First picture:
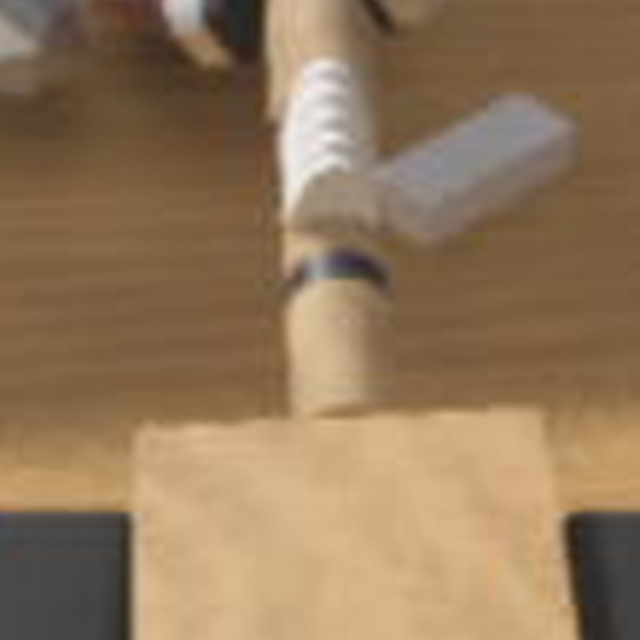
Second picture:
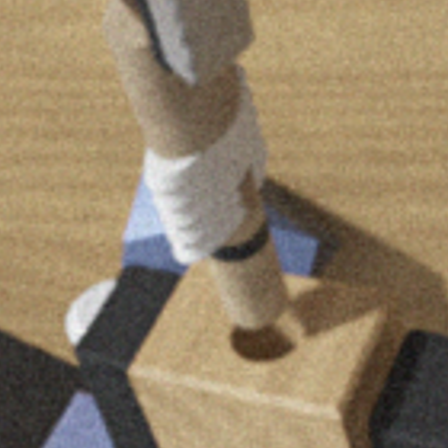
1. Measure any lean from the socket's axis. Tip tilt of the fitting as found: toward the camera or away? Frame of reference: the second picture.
As found, the tip is tilted 2.4° away from the camera.

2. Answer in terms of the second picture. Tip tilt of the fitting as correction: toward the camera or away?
As correction, the tip should be tilted 2.4° toward the camera.
